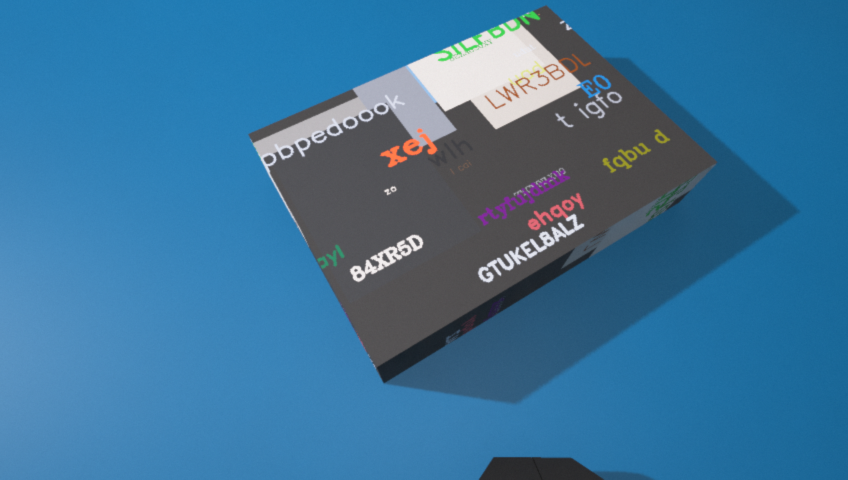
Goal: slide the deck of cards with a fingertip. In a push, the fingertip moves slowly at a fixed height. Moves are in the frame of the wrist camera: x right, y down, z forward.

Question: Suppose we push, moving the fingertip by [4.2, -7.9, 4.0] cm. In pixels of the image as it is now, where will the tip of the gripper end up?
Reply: [649, 107]

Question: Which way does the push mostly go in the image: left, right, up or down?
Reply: up

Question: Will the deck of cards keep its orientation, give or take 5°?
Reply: No

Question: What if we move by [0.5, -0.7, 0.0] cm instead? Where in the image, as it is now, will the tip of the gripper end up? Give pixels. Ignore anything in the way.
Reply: [557, 430]

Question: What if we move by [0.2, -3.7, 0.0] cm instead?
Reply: [539, 266]
